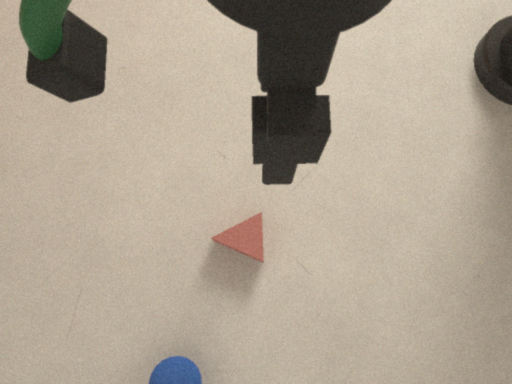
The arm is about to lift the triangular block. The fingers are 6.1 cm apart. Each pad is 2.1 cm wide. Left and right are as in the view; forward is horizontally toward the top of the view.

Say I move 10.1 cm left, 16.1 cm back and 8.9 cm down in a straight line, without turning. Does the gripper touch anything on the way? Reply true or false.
true
